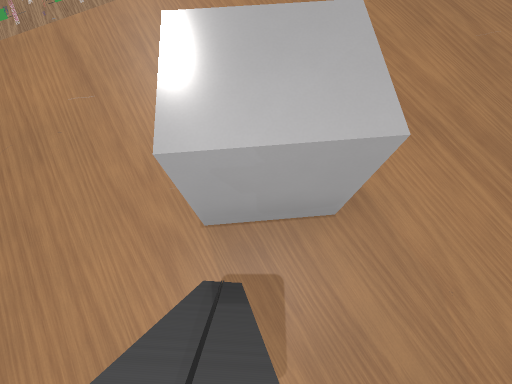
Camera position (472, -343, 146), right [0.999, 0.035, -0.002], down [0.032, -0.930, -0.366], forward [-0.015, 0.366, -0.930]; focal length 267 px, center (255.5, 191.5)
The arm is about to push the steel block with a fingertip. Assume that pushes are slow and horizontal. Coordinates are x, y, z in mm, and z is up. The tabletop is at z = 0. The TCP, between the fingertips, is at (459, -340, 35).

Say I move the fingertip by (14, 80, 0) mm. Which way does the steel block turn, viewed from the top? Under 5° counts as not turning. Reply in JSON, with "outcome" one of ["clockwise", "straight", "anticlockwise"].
{"outcome": "clockwise"}

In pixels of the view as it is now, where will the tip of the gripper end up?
(263, 118)

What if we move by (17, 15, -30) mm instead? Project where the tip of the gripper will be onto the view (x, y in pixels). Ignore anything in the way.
(265, 260)

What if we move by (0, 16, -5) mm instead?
(227, 249)

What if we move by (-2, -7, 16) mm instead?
(209, 309)

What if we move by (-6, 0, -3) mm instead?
(208, 288)

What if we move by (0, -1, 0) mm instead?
(222, 292)

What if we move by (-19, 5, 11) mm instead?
(167, 271)
